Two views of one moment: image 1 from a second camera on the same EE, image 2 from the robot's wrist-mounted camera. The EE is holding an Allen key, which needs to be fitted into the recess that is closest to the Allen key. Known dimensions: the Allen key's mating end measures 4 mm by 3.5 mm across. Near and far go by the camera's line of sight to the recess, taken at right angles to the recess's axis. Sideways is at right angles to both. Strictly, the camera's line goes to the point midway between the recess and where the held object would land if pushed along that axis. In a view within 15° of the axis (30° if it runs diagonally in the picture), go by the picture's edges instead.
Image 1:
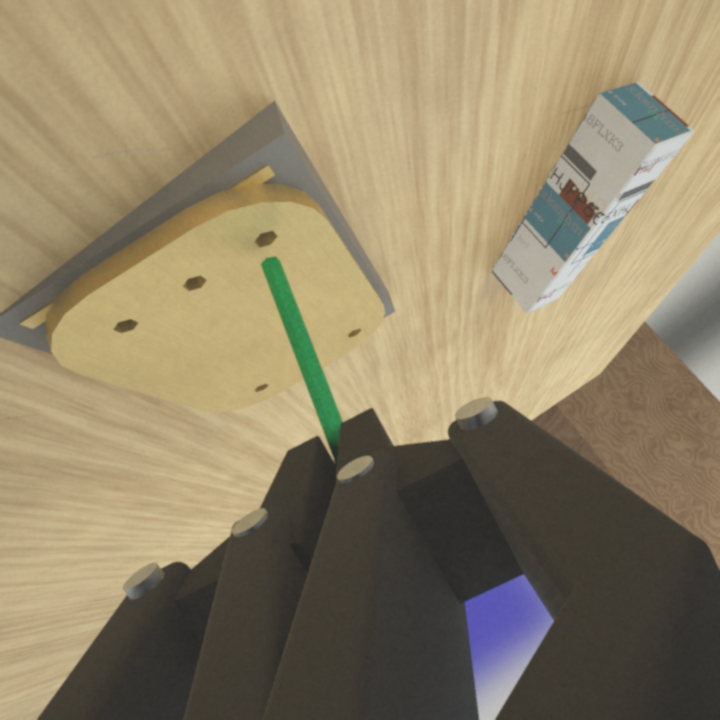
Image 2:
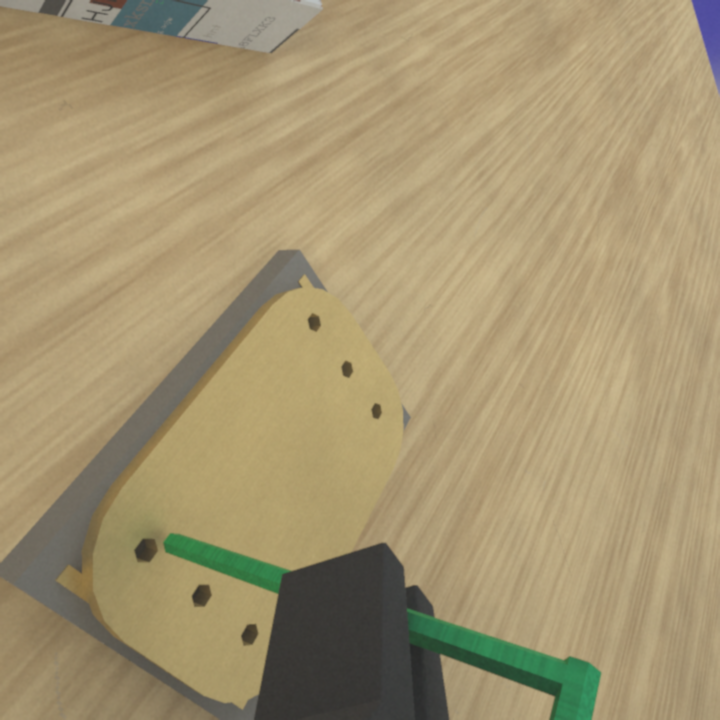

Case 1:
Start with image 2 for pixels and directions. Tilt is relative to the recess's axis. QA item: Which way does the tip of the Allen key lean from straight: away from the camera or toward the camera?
The tip leans 5° toward the camera.

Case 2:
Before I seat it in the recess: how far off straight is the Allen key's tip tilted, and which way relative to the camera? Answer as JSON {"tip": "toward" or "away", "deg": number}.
{"tip": "toward", "deg": 5}

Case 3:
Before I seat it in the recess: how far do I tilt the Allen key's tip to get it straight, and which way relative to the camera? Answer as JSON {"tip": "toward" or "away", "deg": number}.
{"tip": "away", "deg": 5}

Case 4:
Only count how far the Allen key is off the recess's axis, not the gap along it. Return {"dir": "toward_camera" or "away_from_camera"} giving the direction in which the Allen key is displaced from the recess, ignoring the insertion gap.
{"dir": "away_from_camera"}

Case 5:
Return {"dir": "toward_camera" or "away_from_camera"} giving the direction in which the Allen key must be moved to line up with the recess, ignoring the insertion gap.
{"dir": "toward_camera"}

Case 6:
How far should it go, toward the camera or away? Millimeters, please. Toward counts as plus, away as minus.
+2.7 mm

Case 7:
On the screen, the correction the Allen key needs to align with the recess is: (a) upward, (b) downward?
(b) downward

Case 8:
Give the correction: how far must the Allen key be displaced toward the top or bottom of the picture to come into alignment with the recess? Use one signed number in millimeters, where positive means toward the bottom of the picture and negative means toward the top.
+2.5 mm

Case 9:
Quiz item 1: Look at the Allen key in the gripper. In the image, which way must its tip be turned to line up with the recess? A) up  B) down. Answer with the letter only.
B
